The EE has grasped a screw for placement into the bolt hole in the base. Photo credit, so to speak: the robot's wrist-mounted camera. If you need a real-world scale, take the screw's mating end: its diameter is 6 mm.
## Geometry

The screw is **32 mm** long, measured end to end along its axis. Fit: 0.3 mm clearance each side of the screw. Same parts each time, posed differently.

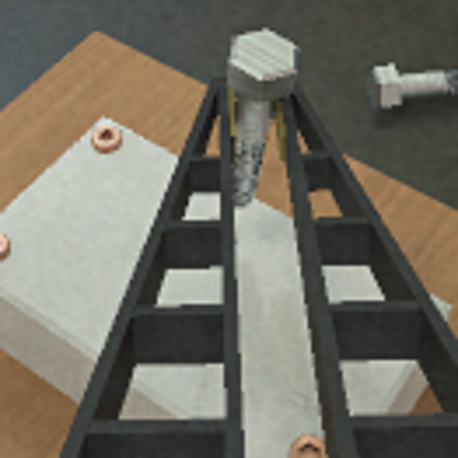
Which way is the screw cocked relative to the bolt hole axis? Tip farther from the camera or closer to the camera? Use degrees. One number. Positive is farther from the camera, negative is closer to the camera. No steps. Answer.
0
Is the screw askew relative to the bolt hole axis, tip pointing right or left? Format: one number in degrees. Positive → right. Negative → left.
-7

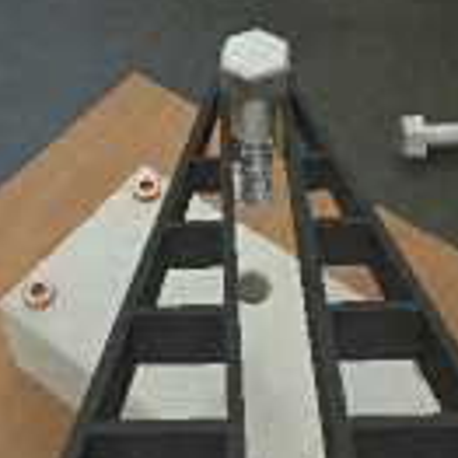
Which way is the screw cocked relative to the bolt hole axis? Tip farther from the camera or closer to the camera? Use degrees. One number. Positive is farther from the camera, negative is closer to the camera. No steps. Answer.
0
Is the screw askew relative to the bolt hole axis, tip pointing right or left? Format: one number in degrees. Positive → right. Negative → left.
0

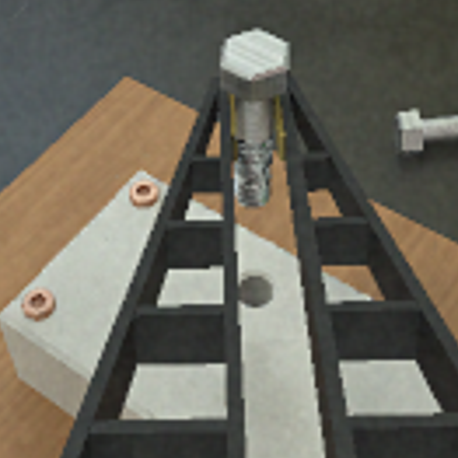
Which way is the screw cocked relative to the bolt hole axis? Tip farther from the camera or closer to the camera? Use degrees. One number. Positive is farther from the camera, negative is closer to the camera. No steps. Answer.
0
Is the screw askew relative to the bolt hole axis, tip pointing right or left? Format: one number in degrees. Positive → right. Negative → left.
-1

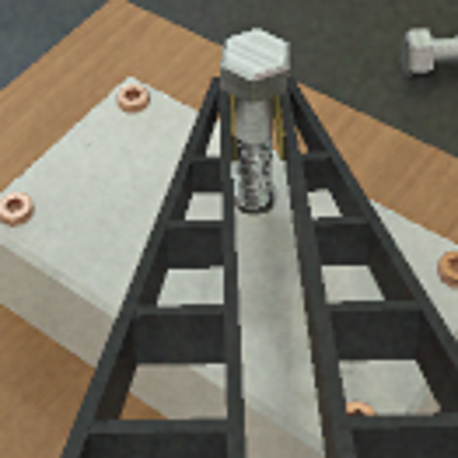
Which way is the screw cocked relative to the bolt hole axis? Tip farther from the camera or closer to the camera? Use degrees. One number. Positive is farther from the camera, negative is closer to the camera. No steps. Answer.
0
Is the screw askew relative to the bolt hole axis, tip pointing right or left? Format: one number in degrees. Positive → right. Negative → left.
0

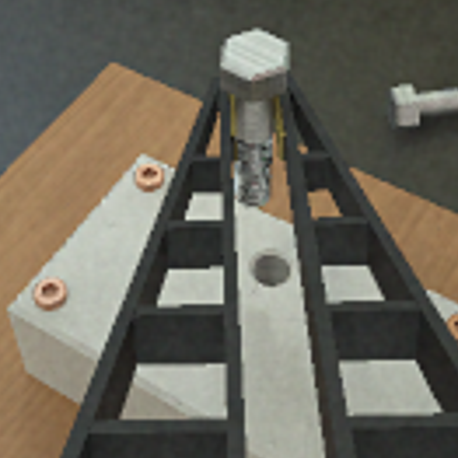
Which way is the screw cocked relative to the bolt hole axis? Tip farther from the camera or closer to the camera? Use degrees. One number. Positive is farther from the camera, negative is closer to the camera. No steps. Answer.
0
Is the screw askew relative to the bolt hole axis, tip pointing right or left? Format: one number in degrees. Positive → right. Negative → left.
0

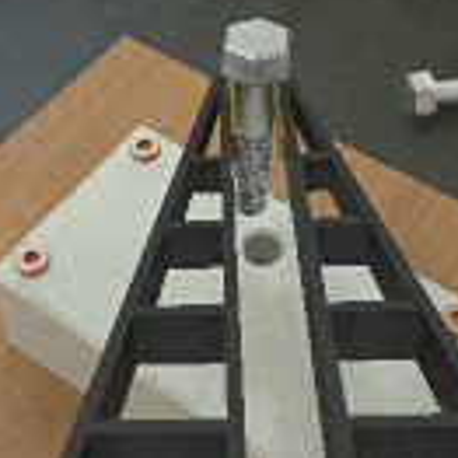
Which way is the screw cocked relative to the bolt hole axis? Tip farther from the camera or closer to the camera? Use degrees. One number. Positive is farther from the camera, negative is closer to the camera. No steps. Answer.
-9
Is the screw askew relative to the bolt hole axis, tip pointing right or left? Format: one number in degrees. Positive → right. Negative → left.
-2

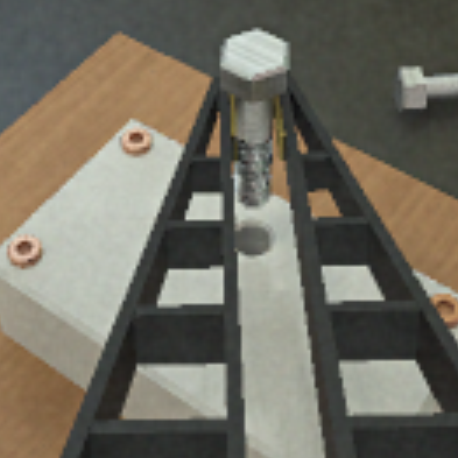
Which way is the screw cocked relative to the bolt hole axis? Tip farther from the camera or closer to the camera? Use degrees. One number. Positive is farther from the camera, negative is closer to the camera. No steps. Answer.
0
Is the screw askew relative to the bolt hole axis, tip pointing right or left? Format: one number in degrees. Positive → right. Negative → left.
0

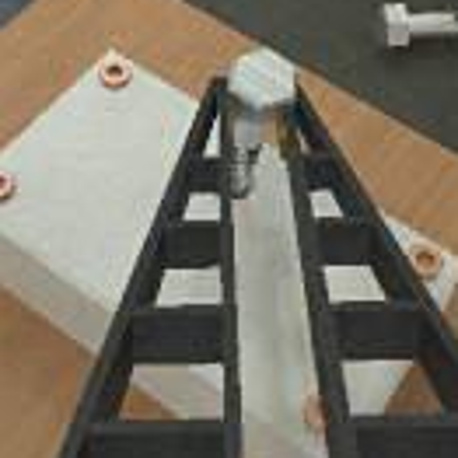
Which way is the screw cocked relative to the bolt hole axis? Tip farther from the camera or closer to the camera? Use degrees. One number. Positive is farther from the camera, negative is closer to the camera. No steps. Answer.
7
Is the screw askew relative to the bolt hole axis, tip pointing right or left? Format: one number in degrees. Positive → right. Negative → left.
-5
